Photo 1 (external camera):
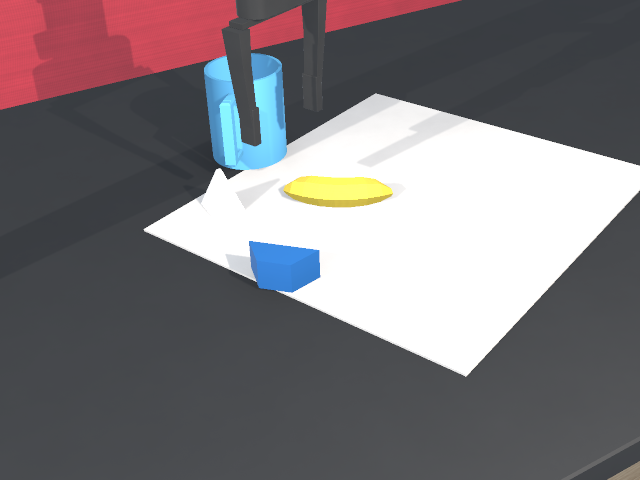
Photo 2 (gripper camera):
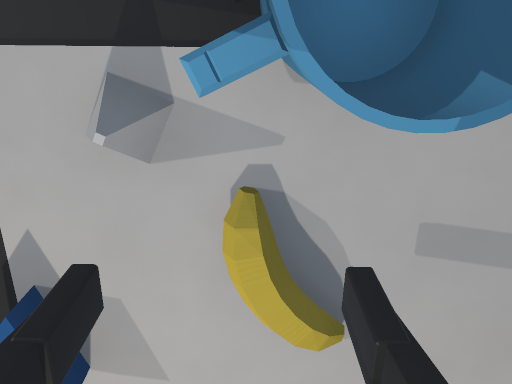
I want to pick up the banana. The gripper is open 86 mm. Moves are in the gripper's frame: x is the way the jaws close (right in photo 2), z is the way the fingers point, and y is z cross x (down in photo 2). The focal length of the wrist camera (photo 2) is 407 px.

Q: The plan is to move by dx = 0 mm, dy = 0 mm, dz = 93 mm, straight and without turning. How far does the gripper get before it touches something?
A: About 86 mm
